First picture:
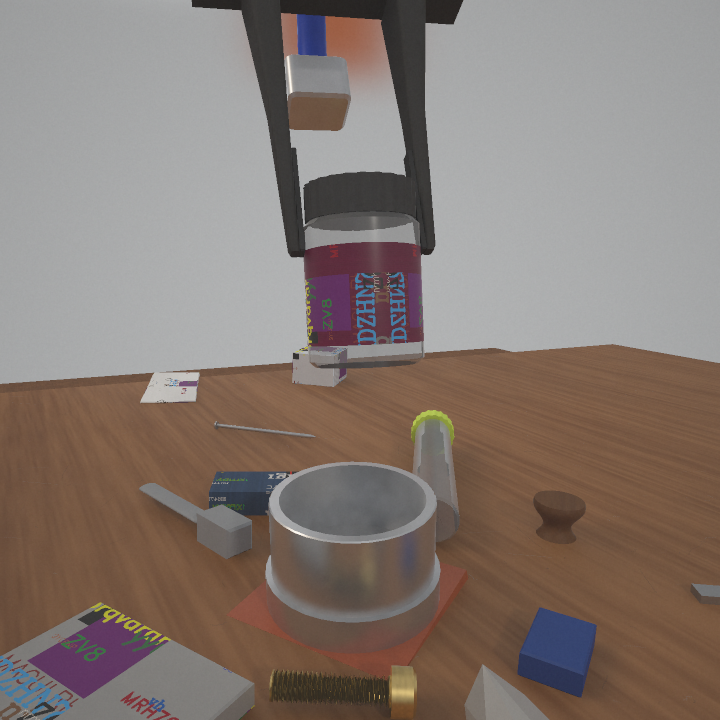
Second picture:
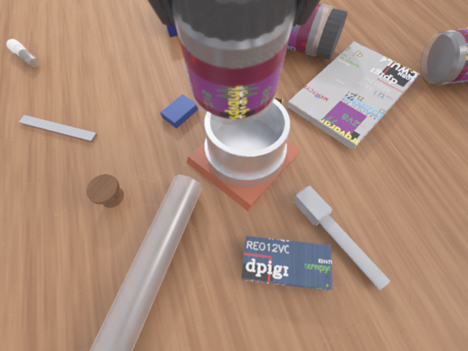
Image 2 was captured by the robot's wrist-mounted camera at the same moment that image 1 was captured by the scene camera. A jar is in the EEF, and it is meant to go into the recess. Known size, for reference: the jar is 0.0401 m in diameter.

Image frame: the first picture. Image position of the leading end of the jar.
(366, 364)
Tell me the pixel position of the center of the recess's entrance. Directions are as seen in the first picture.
(352, 496)
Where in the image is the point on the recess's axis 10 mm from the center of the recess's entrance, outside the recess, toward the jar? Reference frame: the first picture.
(352, 468)
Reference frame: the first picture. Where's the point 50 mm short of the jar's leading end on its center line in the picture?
(360, 219)
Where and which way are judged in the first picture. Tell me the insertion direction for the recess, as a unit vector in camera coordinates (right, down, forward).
[0.00, 0.97, 0.26]
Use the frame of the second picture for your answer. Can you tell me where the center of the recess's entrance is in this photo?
(247, 120)
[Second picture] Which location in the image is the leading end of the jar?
(234, 90)
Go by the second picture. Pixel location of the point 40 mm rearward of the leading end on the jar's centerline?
(234, 19)
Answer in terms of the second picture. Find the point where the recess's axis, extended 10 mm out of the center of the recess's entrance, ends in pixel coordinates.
(248, 109)
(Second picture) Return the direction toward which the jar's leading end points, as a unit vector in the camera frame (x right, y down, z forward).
[0.00, 0.32, 0.95]
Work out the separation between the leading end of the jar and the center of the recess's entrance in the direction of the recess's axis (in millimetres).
40.5 mm
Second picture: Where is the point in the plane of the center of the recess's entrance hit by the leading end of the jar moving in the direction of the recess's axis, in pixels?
(233, 141)
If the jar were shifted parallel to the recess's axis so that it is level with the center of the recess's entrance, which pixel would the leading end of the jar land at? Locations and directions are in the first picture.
(366, 471)
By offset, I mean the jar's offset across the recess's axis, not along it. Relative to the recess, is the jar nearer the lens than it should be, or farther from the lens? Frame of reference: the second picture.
Nearer
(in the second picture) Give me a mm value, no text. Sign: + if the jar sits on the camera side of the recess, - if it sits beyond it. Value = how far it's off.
17.7
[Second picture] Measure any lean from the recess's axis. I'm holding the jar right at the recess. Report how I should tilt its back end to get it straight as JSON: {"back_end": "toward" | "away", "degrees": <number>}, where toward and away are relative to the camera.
{"back_end": "away", "degrees": 12}
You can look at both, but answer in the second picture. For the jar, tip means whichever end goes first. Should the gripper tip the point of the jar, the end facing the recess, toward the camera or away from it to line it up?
Toward the camera
